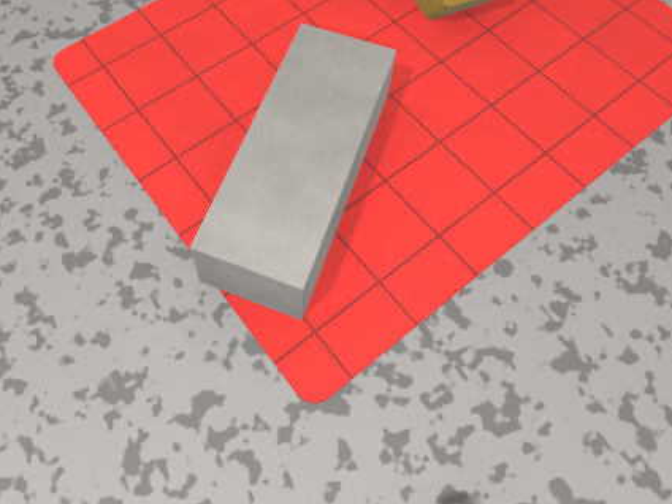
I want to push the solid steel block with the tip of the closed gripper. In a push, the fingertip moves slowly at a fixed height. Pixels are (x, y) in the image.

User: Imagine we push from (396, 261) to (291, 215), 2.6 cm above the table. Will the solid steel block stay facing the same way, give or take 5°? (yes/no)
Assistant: no
